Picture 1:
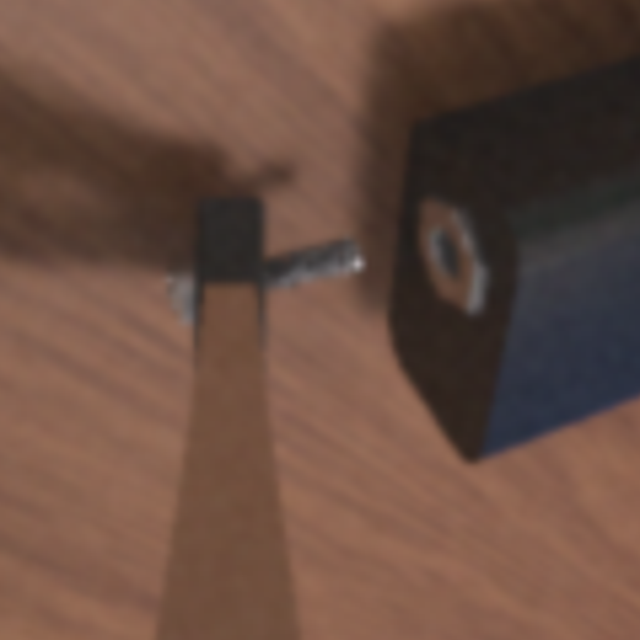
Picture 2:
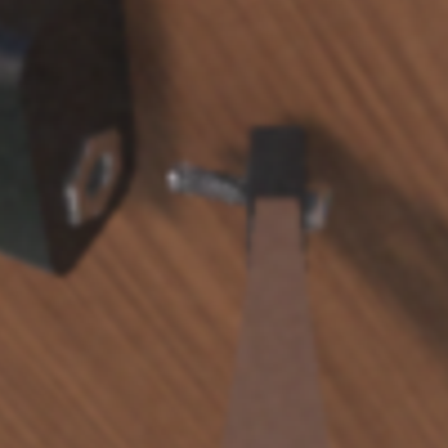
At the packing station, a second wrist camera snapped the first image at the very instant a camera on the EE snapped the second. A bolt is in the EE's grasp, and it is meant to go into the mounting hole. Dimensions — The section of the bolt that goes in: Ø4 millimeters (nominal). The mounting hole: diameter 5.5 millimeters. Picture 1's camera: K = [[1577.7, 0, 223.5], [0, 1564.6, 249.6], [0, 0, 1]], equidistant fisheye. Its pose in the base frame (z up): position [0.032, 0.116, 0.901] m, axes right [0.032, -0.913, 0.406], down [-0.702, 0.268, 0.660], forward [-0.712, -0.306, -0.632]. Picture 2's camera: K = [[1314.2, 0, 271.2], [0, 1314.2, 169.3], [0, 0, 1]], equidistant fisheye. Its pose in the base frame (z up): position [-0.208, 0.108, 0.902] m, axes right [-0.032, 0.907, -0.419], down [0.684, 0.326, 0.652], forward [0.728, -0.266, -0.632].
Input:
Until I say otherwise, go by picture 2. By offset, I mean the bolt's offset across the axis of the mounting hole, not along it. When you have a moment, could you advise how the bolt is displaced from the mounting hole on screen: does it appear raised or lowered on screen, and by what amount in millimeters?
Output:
Raised, 3.3 mm
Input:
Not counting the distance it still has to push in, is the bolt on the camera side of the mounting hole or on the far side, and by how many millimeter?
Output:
On the far side, 2.7 mm.
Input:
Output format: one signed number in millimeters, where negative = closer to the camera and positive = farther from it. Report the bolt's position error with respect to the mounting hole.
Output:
2.7
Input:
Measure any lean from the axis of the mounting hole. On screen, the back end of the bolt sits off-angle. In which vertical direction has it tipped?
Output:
Up
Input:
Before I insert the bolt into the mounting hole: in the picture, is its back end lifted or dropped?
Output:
Lifted
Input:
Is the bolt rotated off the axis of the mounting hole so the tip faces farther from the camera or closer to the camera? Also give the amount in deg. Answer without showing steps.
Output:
3.0 degrees closer
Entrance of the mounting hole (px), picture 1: (445, 255)
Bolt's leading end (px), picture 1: (353, 253)
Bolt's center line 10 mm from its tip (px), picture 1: (263, 275)
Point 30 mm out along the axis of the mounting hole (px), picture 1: (184, 342)
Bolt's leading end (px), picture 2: (174, 176)
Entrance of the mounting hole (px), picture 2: (98, 177)
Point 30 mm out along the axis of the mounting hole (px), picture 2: (314, 253)
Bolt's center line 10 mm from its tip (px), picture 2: (249, 192)
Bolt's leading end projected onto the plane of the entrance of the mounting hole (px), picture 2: (114, 155)
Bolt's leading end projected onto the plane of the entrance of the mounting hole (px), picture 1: (426, 229)
